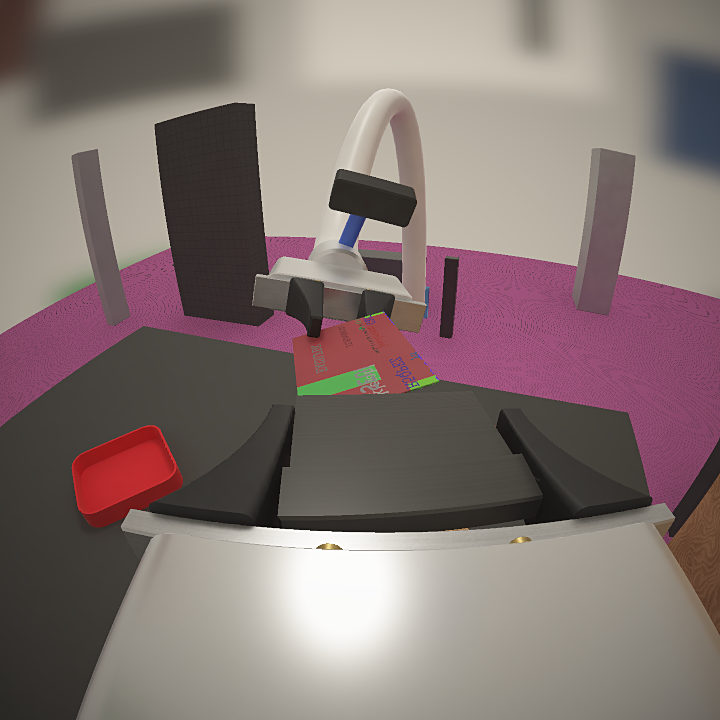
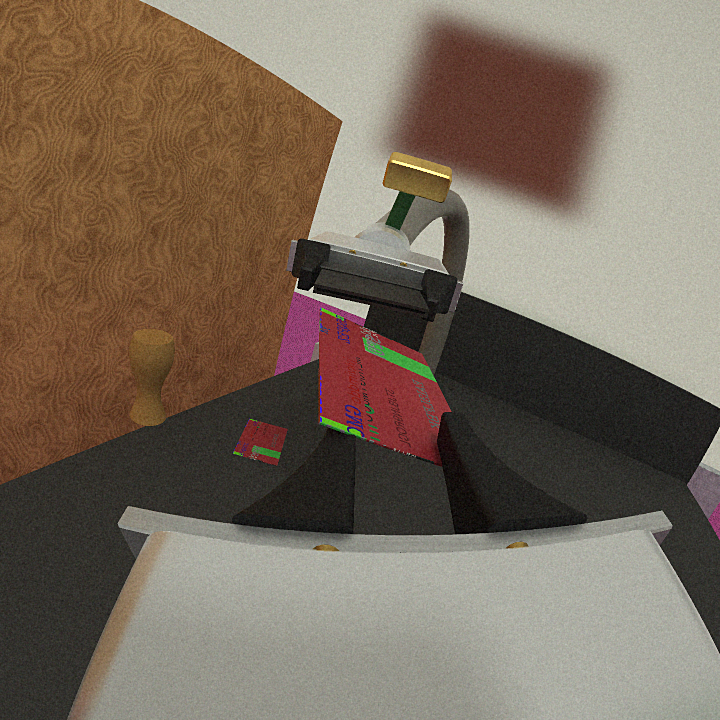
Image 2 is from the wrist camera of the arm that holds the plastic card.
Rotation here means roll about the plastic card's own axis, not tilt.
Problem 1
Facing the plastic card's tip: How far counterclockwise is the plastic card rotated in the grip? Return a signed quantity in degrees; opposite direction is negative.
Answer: 25
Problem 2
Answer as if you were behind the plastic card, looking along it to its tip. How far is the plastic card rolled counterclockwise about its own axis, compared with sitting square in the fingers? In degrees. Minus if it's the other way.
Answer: -25
